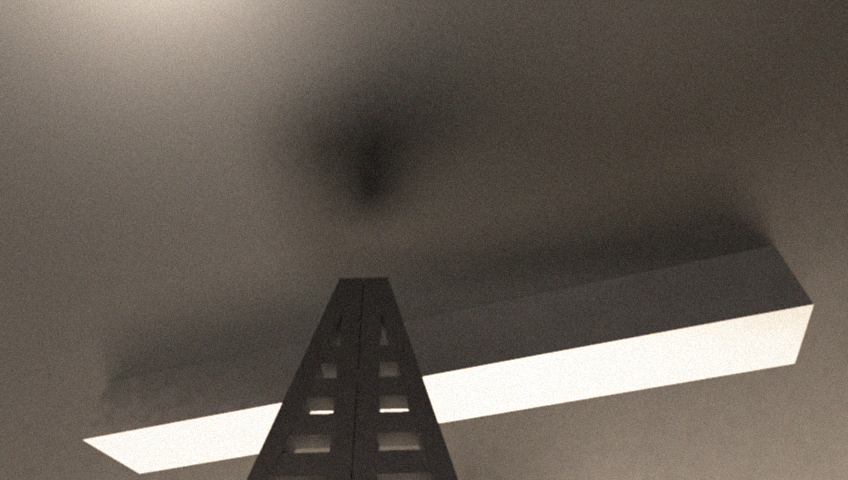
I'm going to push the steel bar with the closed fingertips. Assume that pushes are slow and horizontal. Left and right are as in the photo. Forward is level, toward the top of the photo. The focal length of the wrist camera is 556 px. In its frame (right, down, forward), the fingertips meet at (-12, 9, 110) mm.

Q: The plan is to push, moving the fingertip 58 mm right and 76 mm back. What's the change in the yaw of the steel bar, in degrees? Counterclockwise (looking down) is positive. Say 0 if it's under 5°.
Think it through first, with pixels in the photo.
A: The push goes from (364, 283) to (578, 444).
In the photo, it goes mostly right.
The center of mass is at (416, 374). Projected to the push's height, it's at (416, 384).
The push's line passes above the center of mass.
Pushing right, above the center of mass, turns it clockwise.
Answer: -35
